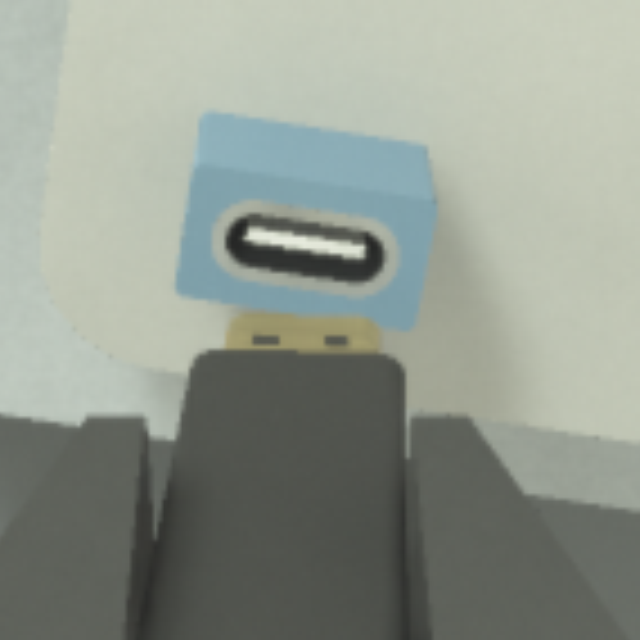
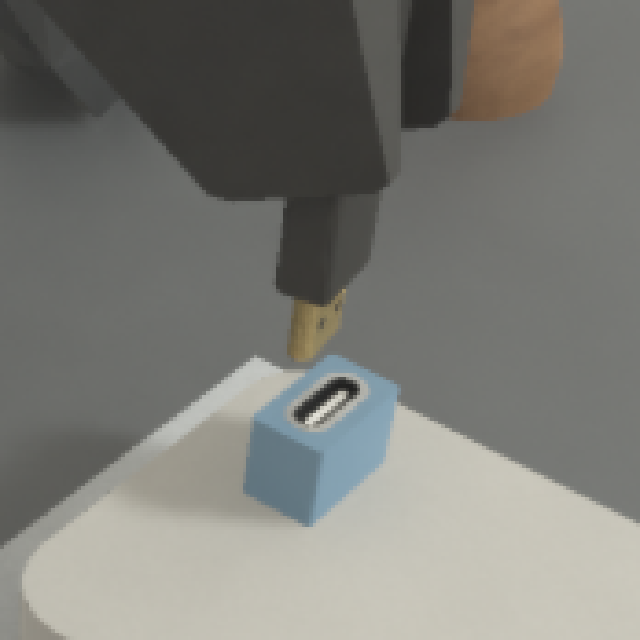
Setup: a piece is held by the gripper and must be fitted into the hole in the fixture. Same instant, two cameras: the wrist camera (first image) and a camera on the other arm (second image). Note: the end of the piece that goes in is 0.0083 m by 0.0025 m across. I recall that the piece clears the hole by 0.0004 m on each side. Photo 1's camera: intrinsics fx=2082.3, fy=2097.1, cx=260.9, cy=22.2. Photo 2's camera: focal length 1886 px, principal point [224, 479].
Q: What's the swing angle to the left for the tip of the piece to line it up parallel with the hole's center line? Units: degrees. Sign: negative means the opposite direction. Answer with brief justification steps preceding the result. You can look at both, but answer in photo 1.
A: Tip at [303, 333]
20 mm back along its center line: [284, 537]
If it were straight, that would be at [304, 526]
The difference has a component of 20.2 px to the left
At about 22.58 px/mm, that's 20.2 / 22.58 = 0.9 mm
Its tail end leans asin(0.9 / 20) = 3° that way, so its tip points to the right
Final answer: 3
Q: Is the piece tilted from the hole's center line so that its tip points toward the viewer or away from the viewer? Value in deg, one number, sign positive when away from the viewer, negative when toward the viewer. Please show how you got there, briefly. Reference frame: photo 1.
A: Tip at [303, 333]
20 mm back along its center line: [284, 537]
If it were straight, that would be at [304, 526]
The difference has a component of 10.9 px away from the viewer
At about 20.27 px/mm, that's 10.9 / 20.27 = 0.5 mm
Its tail end leans asin(0.5 / 20) = 1° that way, so its tip points toward the viewer
Final answer: -1
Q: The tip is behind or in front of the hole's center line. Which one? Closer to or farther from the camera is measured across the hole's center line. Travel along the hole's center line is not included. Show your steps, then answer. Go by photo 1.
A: Photo 1: tip at [303, 333], hole at [305, 248]
Photo 2: tip at [312, 341], hole at [327, 401]
Let g be the gap along the axis, d the offset away from photo 1's camera, and s the offset to the right in photo 1
s ≈ -0.1 mm
In photo 1 it looks 4.5 mm out along the axis: 0.38 g + 0.92 d = 4.5
In photo 2 it looks 5.3 mm out along the axis: 0.8 g + 0.19 d - 0.57 s = 5.3
Solving: g = 6.0 mm, d = 2.4 mm
Final answer: Behind
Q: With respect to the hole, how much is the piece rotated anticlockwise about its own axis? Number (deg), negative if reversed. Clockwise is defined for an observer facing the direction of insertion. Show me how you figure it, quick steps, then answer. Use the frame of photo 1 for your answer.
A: Across its tip, its midline runs from [227, 331] to [380, 335]
Matched to the hole, that would run from [228, 320] to [379, 346]
So it's rolled about 9° anticlockwise
Final answer: 9
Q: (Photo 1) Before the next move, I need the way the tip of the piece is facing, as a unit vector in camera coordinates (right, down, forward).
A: [0.06, -0.31, 0.95]
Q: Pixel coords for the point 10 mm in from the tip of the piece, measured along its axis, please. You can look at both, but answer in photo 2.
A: [326, 247]
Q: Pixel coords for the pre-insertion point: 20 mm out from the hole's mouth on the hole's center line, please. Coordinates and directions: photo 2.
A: [357, 221]
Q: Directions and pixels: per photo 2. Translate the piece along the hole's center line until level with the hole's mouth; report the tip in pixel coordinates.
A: [304, 392]
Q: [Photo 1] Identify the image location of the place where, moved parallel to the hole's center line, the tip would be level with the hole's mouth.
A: [303, 288]
